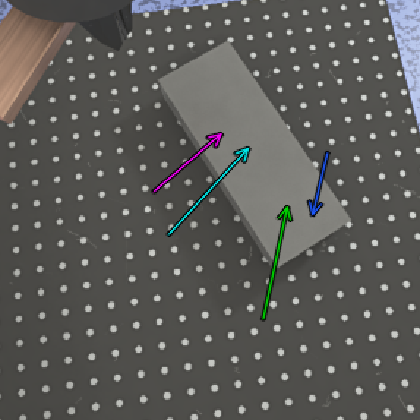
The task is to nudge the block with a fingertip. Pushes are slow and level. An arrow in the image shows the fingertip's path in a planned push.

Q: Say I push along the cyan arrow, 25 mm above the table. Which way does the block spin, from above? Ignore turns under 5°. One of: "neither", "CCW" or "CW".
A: neither
